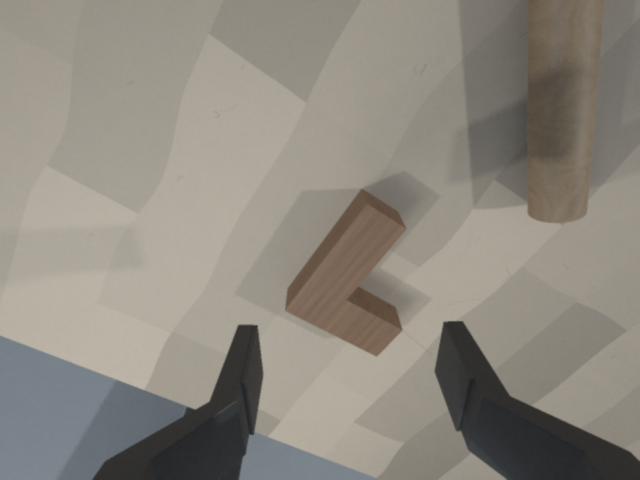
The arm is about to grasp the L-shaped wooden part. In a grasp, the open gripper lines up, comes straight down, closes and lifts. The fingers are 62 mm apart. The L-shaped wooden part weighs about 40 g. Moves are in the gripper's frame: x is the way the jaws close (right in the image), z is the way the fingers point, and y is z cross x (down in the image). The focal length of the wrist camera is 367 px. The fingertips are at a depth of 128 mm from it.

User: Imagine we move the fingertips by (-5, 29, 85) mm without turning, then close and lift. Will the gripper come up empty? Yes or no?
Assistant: No

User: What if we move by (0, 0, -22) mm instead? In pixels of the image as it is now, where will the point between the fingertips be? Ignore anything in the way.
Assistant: (355, 403)

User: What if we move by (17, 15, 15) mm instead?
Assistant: (387, 347)

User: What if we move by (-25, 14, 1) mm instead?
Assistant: (280, 377)

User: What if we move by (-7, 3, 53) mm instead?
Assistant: (327, 274)

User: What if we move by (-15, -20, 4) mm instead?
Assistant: (304, 295)

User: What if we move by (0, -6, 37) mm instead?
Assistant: (343, 275)

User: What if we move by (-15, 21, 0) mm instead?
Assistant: (308, 391)

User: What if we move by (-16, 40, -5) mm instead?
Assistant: (306, 436)
